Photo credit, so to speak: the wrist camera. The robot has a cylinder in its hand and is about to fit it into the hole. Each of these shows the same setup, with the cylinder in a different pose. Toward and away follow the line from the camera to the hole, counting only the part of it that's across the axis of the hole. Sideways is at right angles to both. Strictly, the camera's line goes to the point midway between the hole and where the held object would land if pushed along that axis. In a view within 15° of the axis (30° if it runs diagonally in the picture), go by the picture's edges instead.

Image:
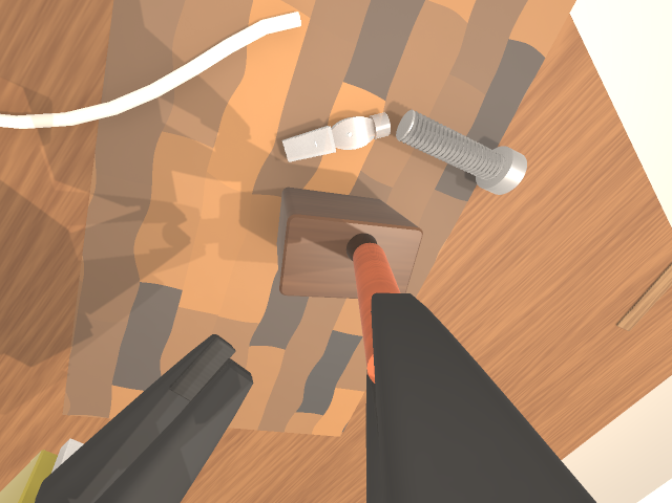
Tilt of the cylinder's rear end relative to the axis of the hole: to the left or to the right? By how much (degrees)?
11° left
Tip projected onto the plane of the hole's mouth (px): [364, 251]
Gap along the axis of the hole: 8.9 mm

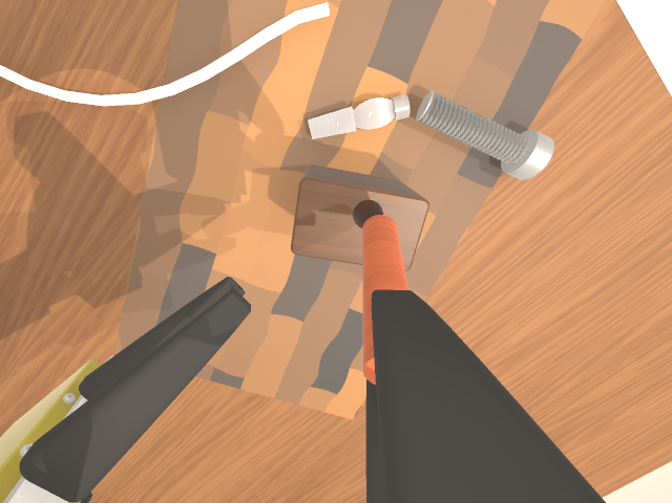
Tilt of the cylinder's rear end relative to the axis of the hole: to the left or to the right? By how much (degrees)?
11° left
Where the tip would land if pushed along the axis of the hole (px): [371, 214]
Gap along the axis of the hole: 27.5 mm

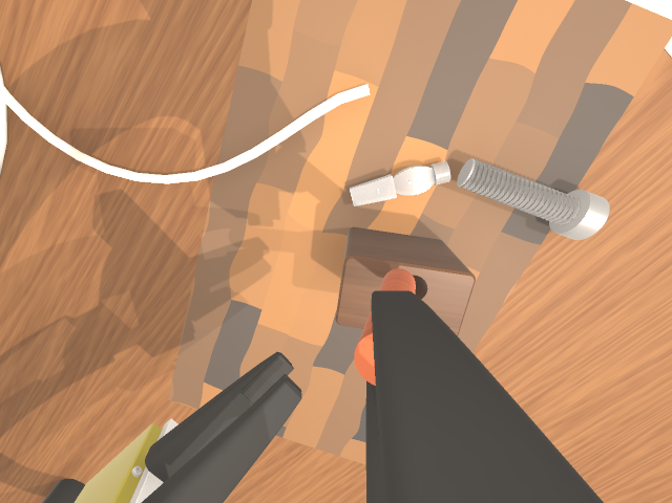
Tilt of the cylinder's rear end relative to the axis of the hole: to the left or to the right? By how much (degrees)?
7° left
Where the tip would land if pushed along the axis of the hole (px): [395, 272]
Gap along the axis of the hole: 15.5 mm

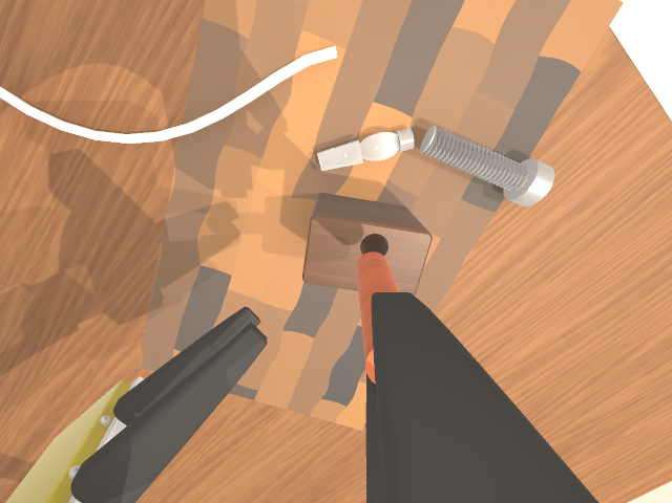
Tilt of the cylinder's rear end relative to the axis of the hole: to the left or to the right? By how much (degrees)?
0°
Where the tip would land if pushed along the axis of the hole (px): [366, 246]
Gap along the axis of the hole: 29.4 mm

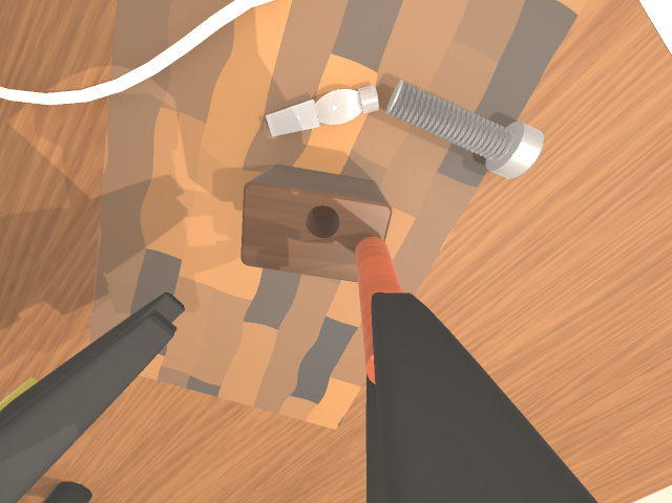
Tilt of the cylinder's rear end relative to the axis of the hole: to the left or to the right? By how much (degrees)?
1° left
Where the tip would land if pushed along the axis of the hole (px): [370, 246]
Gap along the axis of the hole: 6.6 mm

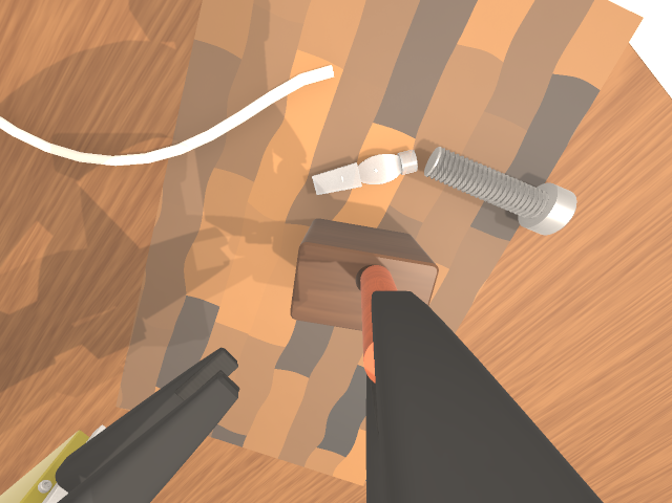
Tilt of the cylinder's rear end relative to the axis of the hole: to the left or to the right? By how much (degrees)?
1° left
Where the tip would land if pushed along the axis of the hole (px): [375, 278]
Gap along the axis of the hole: 2.7 mm

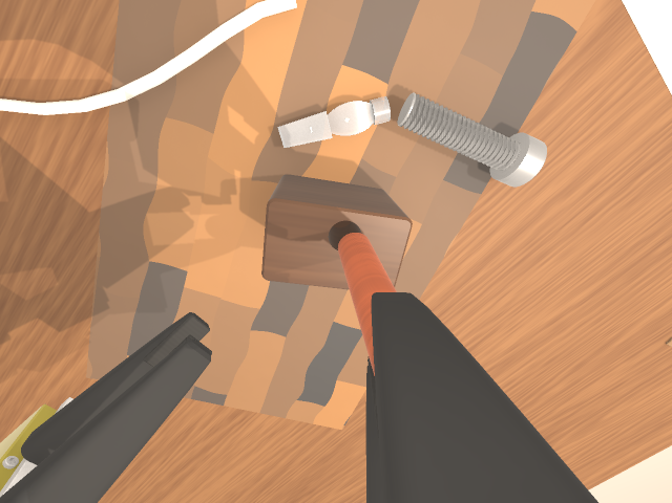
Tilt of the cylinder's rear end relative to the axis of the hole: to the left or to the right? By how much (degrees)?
3° right
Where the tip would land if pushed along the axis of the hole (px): [352, 242]
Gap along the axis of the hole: 6.7 mm
